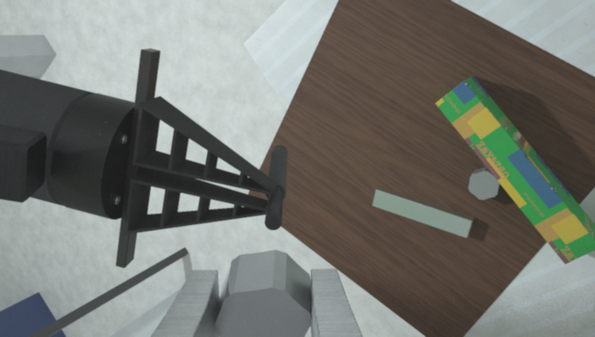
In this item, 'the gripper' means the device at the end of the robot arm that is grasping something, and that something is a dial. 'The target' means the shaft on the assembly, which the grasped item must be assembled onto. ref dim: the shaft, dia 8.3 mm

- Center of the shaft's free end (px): (273, 223)
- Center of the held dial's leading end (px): (266, 283)
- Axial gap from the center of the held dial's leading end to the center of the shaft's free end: 58 mm
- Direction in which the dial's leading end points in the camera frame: [0.00, -0.48, 0.88]
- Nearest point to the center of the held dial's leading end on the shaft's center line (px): (266, 289)
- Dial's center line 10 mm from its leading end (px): (264, 303)
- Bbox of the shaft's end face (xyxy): [265, 216, 280, 229]
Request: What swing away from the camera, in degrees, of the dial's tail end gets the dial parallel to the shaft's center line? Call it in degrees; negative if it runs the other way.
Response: -10
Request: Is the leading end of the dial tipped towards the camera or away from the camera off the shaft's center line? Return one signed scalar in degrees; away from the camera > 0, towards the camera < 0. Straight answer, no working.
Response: -10
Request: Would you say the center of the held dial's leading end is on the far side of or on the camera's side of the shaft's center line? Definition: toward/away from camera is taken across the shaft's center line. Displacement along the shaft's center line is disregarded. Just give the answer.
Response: Camera's side
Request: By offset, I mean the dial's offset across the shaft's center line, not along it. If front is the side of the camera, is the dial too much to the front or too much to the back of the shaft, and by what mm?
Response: Too much to the front, 2 mm.
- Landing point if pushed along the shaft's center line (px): (272, 218)
